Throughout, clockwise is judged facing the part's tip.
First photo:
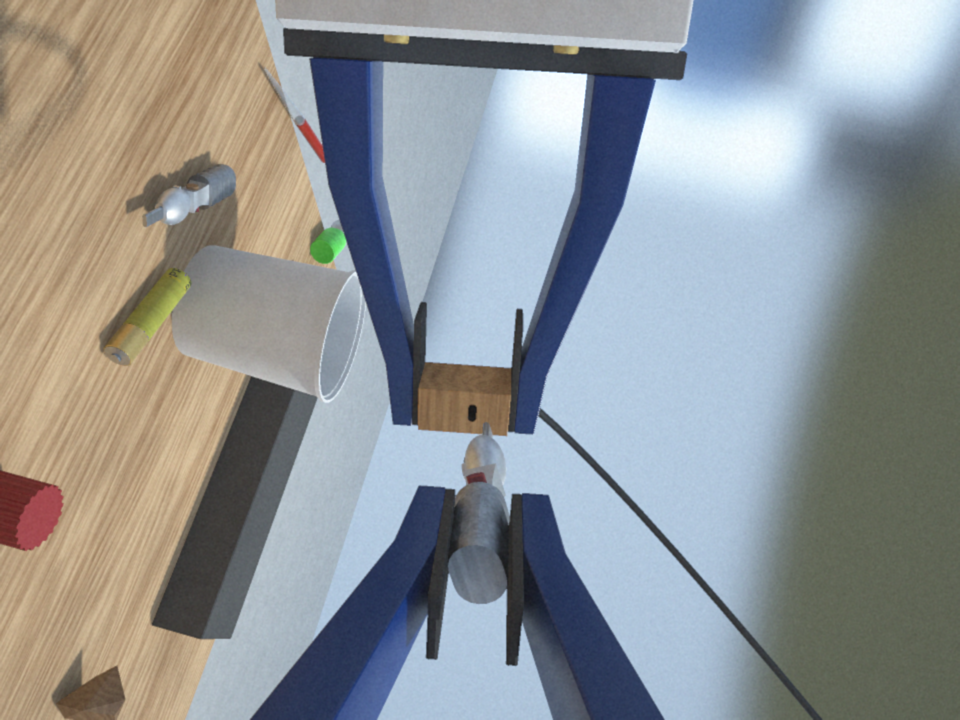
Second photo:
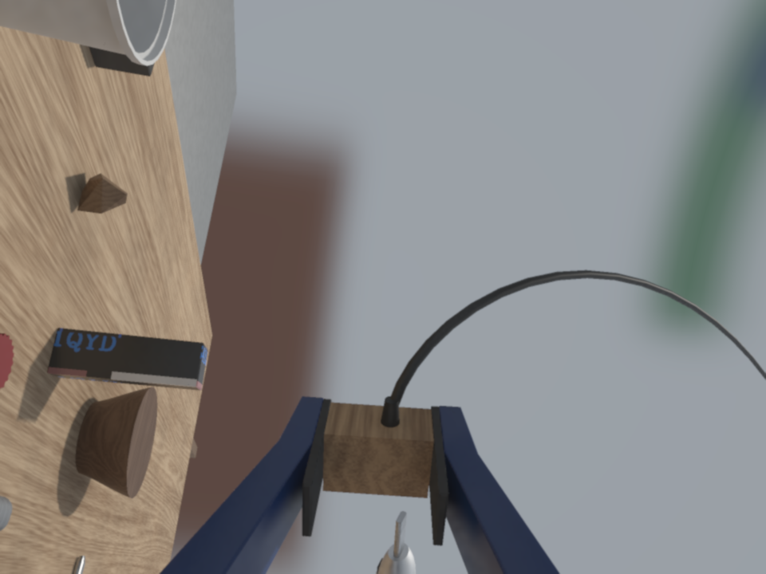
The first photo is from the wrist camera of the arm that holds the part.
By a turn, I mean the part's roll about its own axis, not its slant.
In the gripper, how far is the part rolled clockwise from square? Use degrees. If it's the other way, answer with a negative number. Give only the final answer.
+19

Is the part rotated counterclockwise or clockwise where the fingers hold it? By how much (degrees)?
19 degrees clockwise
